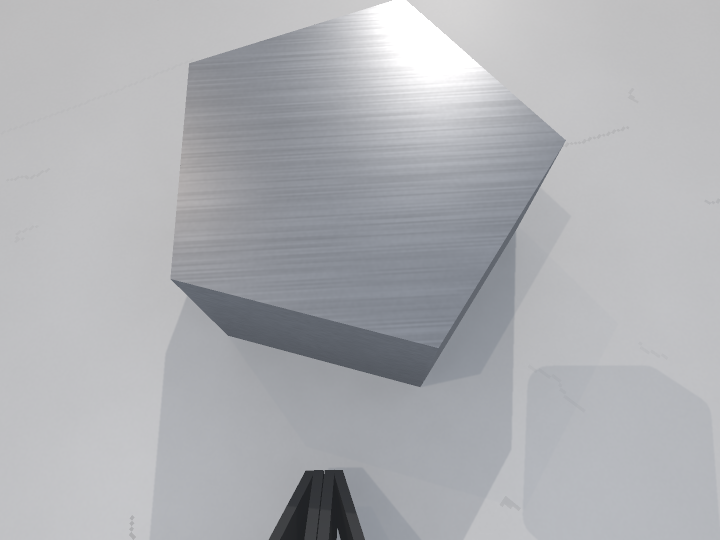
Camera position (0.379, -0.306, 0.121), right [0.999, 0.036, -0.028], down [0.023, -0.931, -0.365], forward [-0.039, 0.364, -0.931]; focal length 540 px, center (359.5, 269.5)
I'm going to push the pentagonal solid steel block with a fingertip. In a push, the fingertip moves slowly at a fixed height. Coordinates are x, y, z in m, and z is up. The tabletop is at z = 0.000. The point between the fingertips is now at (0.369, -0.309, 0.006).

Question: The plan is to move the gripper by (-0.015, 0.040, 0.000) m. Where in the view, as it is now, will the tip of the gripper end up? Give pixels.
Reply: (269, 301)

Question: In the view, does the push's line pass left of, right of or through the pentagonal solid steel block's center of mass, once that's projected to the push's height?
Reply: Left of it

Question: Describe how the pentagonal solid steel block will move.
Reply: It slides, and turns clockwise by about 15° (seen from above).
